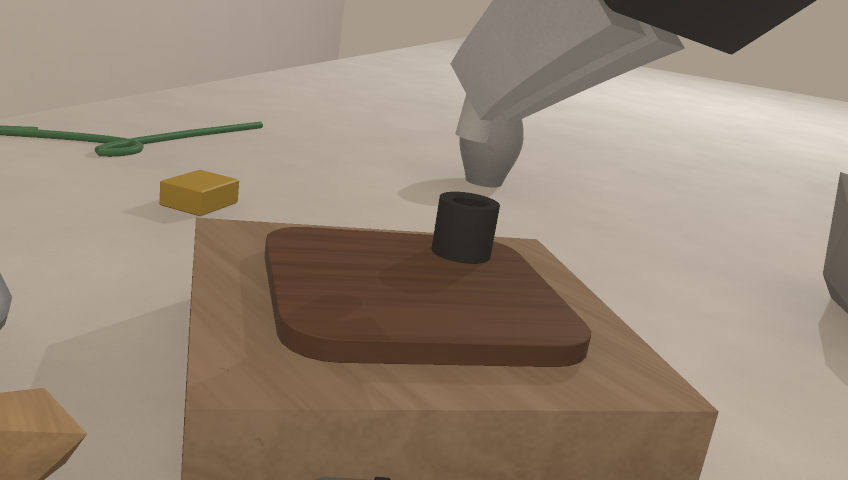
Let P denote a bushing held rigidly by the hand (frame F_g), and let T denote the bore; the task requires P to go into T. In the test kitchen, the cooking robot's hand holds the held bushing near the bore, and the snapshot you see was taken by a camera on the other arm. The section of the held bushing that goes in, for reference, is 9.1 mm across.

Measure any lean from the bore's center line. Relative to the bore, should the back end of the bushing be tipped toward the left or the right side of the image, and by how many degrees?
Toward the left side, 6 degrees
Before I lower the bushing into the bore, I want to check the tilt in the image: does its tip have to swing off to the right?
Yes
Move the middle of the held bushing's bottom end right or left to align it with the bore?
Right
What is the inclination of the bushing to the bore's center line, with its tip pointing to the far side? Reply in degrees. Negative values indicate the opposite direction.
-2
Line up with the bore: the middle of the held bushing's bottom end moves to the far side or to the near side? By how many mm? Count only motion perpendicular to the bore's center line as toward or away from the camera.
7.6 mm to the near side
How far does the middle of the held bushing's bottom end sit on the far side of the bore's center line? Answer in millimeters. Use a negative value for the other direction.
7.6
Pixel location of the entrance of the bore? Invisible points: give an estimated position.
(469,200)
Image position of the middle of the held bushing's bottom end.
(470,138)
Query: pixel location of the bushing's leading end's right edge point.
(486,142)
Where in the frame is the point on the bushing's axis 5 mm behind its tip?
(475,120)
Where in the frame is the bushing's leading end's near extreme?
(470,140)
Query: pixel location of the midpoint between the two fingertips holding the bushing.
(482,95)
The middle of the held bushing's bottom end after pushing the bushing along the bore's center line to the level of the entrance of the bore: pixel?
(461,192)
